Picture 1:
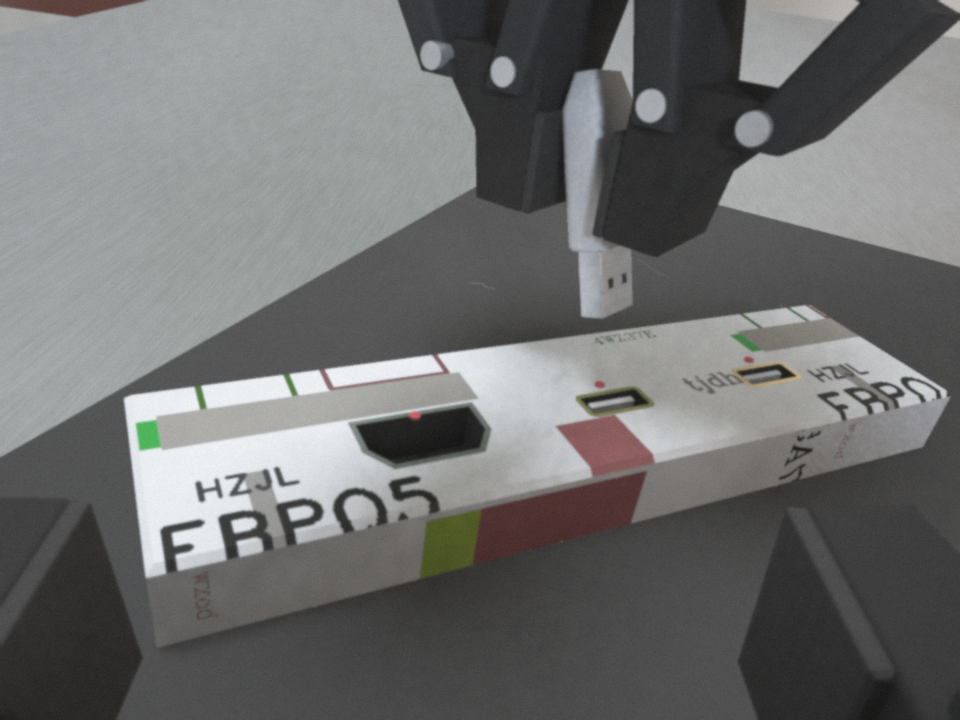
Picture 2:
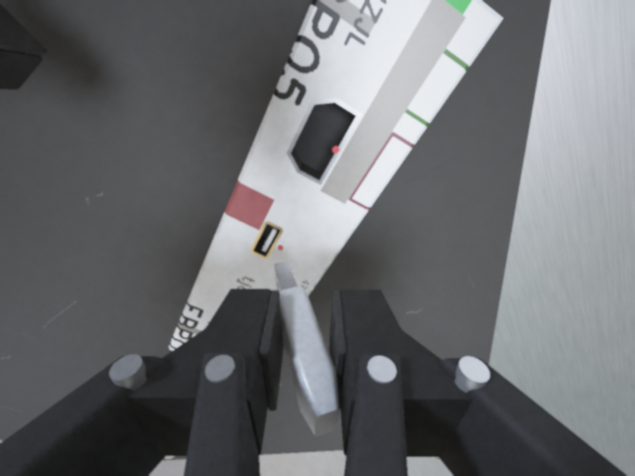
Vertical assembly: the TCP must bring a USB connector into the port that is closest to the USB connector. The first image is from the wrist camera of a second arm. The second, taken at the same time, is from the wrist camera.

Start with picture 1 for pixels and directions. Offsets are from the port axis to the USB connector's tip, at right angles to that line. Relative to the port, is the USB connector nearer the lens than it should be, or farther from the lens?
Farther

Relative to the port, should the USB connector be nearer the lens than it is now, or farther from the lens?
Nearer

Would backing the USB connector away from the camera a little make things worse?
Yes

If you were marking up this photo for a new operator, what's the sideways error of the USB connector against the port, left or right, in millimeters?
Left, 5.4 mm

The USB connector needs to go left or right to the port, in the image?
Right

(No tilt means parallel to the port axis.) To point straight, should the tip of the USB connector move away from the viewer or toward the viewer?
away

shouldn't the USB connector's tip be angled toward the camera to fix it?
no

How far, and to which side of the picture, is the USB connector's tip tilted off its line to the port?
16° to the right
